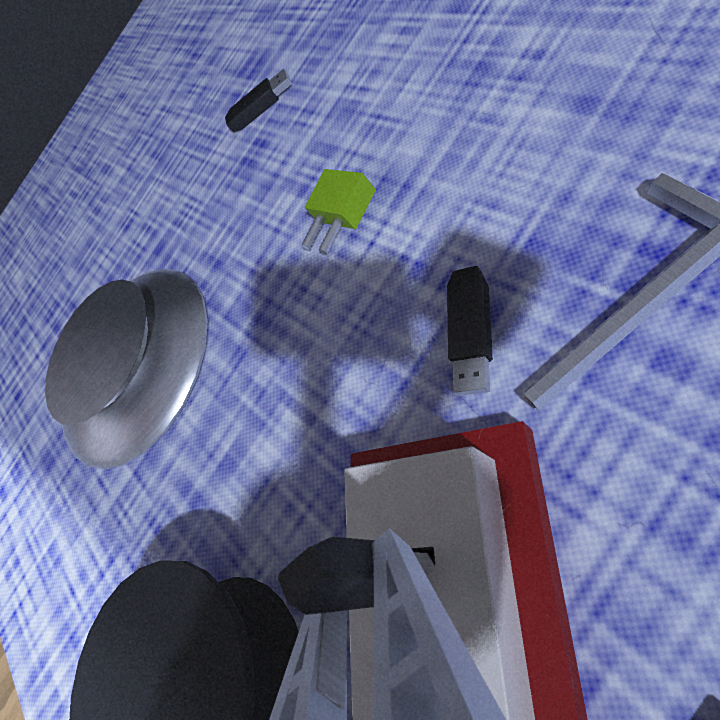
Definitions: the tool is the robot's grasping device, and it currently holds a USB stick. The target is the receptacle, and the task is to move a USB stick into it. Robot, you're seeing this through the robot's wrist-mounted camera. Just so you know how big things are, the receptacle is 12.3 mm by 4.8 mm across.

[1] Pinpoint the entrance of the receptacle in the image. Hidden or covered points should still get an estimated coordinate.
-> (413, 557)

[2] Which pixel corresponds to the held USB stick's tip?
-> (415, 573)

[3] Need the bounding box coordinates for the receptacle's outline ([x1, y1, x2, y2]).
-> [392, 546, 435, 568]

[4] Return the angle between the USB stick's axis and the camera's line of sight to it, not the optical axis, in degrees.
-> 27 degrees

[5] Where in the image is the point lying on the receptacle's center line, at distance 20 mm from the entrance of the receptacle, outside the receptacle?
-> (378, 555)

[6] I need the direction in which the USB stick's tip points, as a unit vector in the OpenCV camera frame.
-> [0.53, 0.32, 0.78]

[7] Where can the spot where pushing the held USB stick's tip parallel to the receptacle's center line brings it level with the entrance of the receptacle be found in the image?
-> (417, 573)

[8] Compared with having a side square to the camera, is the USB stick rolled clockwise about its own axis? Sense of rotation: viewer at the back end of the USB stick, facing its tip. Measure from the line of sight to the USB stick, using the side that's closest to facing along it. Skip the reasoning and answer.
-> no

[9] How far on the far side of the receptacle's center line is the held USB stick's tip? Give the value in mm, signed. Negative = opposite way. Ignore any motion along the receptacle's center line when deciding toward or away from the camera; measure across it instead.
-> -1

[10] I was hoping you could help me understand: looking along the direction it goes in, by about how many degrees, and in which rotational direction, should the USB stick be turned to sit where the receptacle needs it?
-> 30° clockwise

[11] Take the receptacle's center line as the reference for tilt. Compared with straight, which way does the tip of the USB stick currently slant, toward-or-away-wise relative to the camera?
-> Toward the camera

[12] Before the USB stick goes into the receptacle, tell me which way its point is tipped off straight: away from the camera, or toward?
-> Toward

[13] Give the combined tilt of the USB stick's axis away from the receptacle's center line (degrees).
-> 2 degrees
